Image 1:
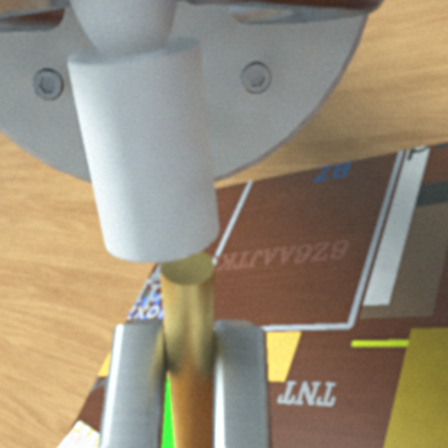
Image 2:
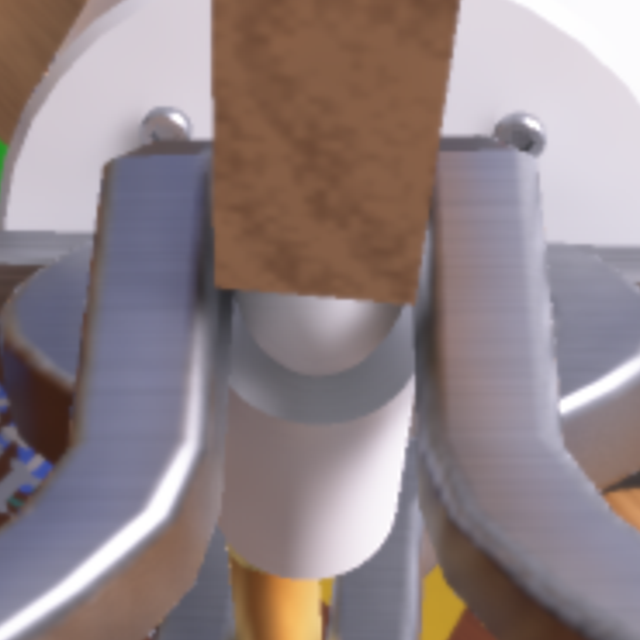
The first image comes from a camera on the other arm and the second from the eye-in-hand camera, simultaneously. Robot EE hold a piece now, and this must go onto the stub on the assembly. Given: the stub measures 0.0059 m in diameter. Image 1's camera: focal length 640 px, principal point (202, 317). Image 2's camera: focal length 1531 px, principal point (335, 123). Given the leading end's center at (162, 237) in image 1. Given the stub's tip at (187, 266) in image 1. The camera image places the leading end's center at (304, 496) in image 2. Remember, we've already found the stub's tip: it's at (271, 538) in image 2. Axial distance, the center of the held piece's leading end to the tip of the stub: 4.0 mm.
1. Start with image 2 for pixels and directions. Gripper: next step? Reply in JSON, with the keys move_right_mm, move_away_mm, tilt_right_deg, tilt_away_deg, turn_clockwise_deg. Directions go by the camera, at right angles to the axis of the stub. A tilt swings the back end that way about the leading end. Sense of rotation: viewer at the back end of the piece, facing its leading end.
{"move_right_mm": -2.3, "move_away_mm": 0.5, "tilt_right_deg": -3, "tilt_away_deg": 16, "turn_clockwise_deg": 0}
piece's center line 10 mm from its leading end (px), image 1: (147, 142)
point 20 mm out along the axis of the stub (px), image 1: (180, 93)
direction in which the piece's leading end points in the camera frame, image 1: [0.11, 0.84, 0.54]
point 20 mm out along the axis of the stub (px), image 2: (252, 300)
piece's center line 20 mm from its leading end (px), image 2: (317, 315)
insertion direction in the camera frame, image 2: [0.03, 0.85, 0.53]
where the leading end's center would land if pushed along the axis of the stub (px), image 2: (307, 540)
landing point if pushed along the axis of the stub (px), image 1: (164, 265)
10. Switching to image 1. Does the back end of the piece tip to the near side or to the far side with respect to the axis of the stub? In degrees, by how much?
15° to the far side
